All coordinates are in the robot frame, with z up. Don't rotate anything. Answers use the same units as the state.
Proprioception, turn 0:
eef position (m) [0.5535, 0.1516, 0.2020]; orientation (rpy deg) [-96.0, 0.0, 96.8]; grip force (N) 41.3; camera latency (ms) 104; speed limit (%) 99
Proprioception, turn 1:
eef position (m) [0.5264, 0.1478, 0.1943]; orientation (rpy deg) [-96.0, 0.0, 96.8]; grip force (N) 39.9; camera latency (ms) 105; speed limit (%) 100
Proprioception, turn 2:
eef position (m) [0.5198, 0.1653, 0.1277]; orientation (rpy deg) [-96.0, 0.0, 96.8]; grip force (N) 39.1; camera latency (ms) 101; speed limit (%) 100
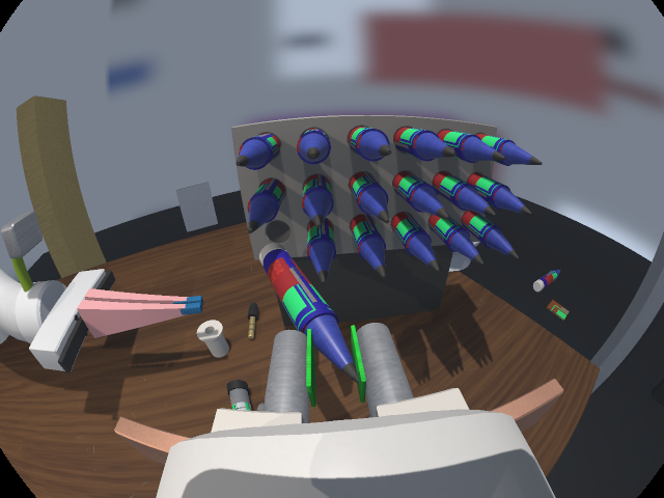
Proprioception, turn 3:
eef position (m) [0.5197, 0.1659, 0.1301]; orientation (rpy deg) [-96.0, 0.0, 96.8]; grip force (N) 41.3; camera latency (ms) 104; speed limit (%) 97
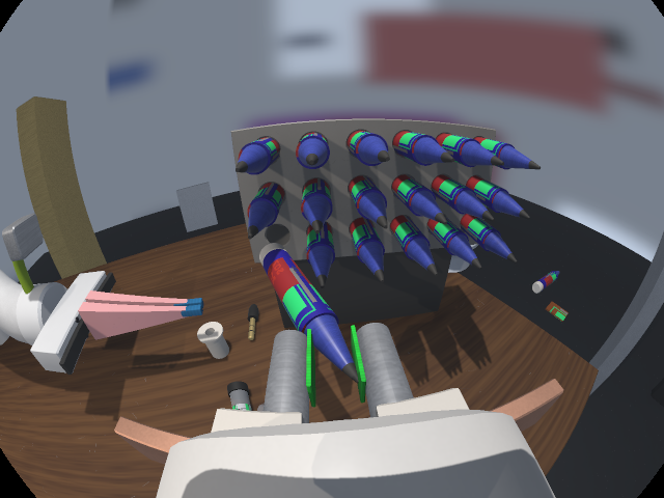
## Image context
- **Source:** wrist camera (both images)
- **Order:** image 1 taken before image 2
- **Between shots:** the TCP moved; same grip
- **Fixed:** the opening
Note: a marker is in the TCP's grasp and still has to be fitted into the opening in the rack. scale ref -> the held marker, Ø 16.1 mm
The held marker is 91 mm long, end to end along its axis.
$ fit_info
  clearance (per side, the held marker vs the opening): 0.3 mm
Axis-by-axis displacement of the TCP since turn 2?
[-0.0001, 0.0006, 0.0024]
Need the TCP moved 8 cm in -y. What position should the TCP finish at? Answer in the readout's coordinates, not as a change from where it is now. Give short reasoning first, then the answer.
Now at [0.5197, 0.1659, 0.1301]
Move by [0.0000, -0.0800, 0.0000]
x: 0.5197 + 0.0000 = 0.5197
y: 0.1659 - 0.0800 = 0.0859
z: 0.1301 + 0.0000 = 0.1301
Answer: [0.5197, 0.0859, 0.1301]
